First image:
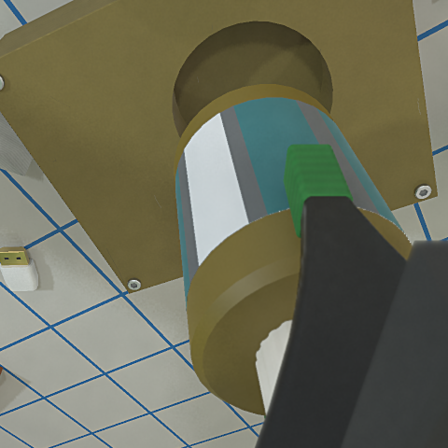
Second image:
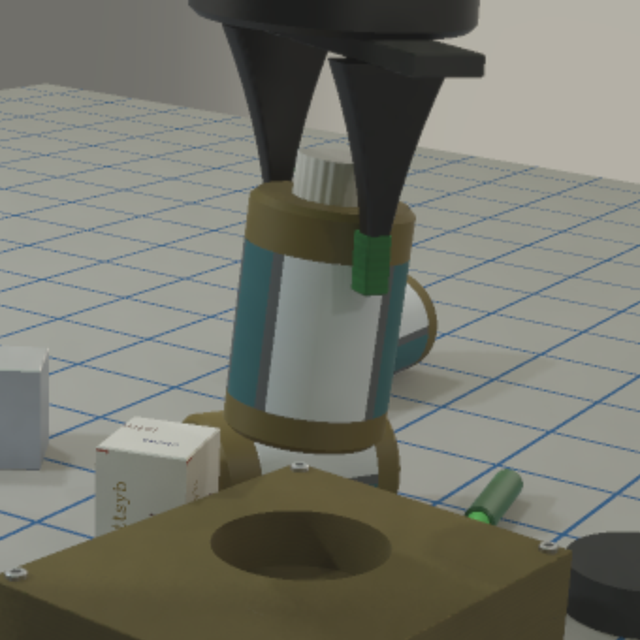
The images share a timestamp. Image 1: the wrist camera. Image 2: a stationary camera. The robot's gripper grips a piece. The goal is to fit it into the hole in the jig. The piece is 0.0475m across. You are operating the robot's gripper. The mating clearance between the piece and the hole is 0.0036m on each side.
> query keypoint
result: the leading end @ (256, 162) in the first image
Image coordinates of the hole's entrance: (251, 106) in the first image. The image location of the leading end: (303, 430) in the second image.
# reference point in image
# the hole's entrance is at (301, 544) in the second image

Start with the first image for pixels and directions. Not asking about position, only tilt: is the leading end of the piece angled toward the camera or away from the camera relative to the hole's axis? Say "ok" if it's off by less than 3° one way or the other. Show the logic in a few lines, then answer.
If it were straight, the piece would be seen about 30° from end-on
It's seen about 32° from end-on
Its back end leans 32 - 30 = 2° away from the camera, so its leading end points toward the camera
Final answer: ok
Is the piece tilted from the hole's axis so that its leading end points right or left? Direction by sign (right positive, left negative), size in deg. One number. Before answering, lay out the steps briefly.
Leading end at (256, 162)
50 mm back along its center line: (295, 281)
If it were straight, that would be at (276, 280)
The difference has a component of 18.4 px right
At about 4.74 px/mm, that's 18.4 / 4.74 = 3.9 mm
Its back end leans asin(3.9 / 50) = 4° that way, so its leading end points left
Final answer: -4
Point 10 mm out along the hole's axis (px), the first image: (254, 119)
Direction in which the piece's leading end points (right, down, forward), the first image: [-0.08, -0.66, 0.74]
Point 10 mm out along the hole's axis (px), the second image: (303, 513)
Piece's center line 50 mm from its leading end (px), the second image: (325, 264)
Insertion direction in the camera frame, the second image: [-0.08, 0.94, 0.32]
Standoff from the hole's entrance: 36.8 mm
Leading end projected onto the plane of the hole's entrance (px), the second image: (297, 545)
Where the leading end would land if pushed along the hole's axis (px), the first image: (246, 108)
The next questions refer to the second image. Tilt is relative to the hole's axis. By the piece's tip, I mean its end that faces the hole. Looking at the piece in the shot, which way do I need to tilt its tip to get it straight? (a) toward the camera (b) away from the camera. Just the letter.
b
